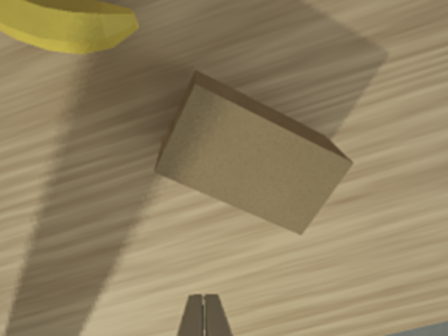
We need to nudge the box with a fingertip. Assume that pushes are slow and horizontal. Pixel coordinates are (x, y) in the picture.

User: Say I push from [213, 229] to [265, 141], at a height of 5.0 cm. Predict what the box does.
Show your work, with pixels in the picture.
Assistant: In the picture, it goes mostly up.
The center of mass is at [247, 151]. Projected to the push's height, it's at [252, 163].
The push's line passes through the center of mass.
Pushing up, through the center of mass, slides it with almost no turn.
Answer: It slides along with almost no turn.
